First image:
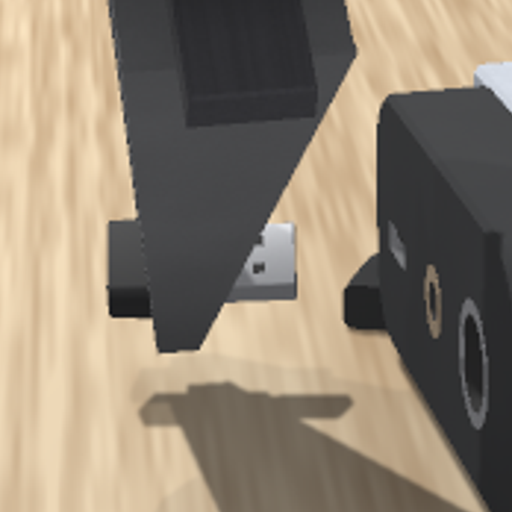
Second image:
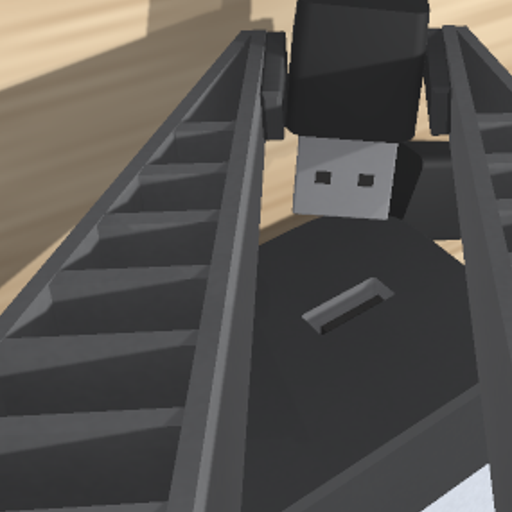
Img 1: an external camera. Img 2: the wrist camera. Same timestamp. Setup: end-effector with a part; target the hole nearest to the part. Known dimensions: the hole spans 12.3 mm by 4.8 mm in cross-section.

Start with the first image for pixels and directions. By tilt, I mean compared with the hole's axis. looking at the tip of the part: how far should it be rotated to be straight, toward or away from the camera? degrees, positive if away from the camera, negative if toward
+10°
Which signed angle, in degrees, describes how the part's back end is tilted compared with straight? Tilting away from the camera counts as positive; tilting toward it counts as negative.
+10°
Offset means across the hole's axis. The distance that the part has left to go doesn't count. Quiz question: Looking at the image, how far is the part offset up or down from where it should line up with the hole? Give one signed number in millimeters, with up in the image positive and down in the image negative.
-1.0 mm
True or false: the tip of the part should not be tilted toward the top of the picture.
False
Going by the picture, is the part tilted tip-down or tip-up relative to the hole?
tip-down
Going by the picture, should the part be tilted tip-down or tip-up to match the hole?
tip-up
